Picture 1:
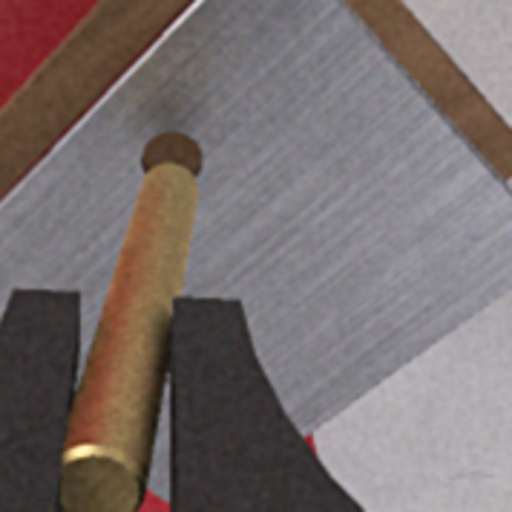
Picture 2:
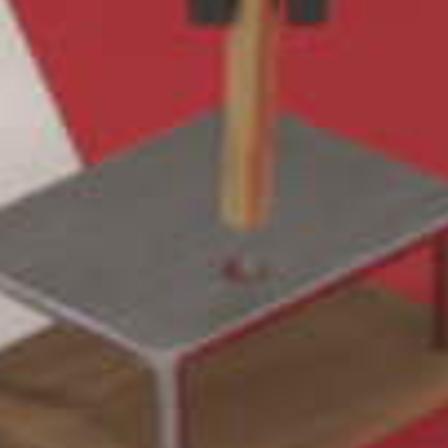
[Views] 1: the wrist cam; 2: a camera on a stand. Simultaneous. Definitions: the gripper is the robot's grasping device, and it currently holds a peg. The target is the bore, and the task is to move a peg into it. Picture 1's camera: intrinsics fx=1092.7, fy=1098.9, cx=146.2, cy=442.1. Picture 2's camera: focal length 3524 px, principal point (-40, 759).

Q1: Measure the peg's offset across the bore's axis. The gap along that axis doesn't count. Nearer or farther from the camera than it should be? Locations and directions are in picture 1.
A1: nearer
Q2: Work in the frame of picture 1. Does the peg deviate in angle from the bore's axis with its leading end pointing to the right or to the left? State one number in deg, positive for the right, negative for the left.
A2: 5.0
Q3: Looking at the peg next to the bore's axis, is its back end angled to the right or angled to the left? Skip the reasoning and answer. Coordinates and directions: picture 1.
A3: Left
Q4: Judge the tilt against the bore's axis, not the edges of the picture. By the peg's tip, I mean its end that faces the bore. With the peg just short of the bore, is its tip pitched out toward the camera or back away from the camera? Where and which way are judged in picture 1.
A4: Back away from the camera
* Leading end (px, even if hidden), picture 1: (169, 190)
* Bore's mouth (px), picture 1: (172, 161)
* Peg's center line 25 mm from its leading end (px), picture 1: (151, 267)
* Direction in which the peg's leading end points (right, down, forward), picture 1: [0.10, -0.53, 0.84]
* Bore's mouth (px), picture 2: (244, 270)
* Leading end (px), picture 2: (243, 219)
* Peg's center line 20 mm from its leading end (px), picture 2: (248, 121)
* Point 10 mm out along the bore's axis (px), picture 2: (242, 219)
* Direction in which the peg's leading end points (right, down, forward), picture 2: [0.01, 0.72, 0.70]
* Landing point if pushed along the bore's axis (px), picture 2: (246, 273)
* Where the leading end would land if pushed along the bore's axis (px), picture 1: (169, 155)
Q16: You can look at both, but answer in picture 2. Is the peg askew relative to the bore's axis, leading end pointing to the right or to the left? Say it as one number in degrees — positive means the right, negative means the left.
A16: -4.6
